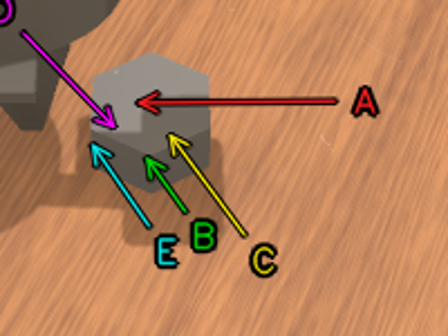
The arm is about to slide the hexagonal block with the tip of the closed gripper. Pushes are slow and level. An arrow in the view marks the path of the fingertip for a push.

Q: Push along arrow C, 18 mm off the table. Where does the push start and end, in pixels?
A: From [244, 235] to [170, 136]

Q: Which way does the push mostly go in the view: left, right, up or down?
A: up

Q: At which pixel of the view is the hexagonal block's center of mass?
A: [151, 121]

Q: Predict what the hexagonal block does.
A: It slides along with almost no turn.
